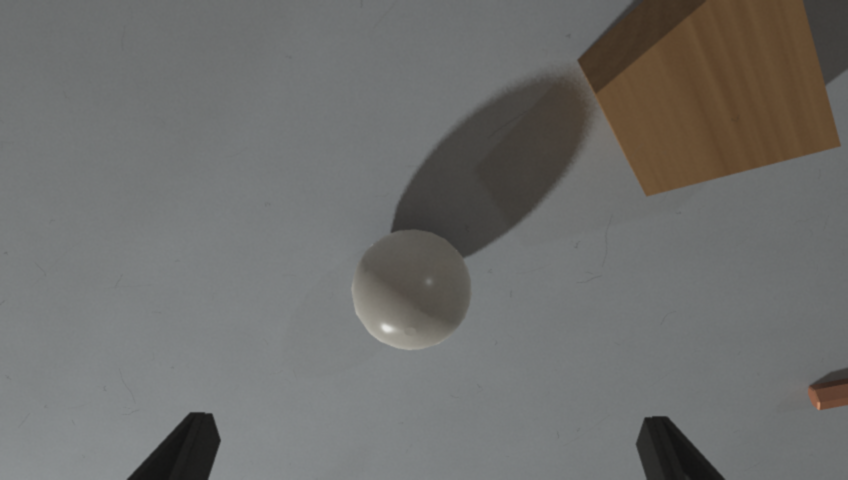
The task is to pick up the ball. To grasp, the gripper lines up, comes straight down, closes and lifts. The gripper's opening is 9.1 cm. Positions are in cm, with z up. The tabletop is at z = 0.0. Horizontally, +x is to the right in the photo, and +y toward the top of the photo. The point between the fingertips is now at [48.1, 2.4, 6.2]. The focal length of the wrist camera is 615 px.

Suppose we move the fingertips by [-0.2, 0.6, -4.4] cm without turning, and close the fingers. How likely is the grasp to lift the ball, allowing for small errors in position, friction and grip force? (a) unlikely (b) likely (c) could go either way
b

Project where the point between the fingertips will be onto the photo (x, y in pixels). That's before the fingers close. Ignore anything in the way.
[419, 277]

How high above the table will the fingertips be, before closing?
1.8 cm
